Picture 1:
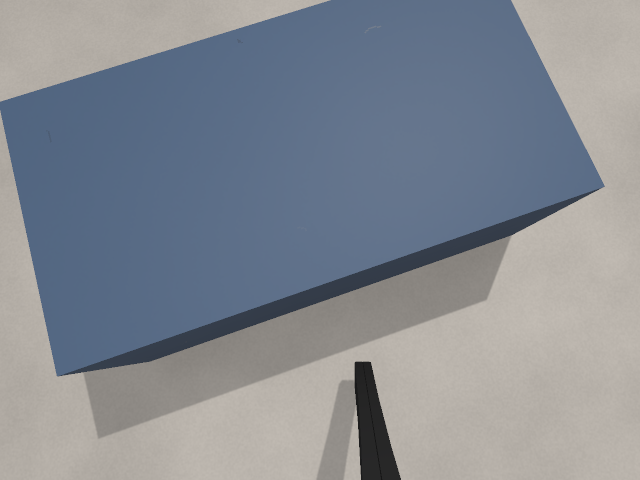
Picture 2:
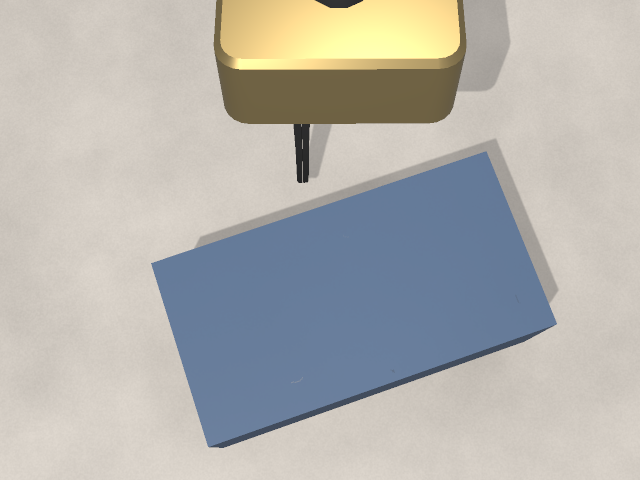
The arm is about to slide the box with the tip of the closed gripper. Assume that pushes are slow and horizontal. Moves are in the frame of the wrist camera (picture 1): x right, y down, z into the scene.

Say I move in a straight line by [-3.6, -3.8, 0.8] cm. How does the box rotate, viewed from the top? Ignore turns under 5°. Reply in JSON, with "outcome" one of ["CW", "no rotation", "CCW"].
{"outcome": "CW"}

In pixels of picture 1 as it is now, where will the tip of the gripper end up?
[231, 226]

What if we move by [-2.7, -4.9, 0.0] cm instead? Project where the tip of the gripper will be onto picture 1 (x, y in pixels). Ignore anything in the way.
[262, 184]
